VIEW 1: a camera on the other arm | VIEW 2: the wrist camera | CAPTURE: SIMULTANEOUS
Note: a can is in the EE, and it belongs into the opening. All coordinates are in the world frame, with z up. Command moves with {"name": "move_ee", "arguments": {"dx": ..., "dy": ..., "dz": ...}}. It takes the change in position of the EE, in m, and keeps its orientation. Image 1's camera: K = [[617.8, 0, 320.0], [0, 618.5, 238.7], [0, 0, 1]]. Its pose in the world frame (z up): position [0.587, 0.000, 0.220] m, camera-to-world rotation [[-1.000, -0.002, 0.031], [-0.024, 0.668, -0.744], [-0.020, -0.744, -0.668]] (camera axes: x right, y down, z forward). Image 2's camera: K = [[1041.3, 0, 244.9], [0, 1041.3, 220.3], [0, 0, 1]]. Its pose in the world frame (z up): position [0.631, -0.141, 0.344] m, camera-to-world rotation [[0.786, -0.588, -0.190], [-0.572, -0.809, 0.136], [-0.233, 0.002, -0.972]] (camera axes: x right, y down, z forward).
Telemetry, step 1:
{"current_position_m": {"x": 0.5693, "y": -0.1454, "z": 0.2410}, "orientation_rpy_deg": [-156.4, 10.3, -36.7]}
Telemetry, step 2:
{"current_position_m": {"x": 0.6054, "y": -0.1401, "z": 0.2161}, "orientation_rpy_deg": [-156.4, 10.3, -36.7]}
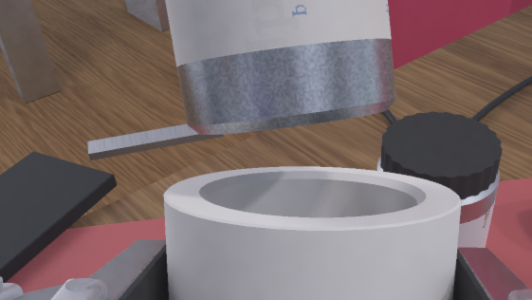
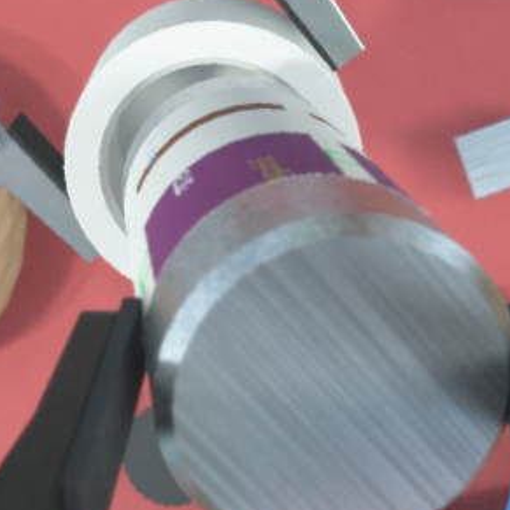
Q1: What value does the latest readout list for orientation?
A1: [-156.4, 10.3, -36.7]

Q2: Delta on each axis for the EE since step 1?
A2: {"x": 0.0361, "y": 0.0053, "z": -0.0249}
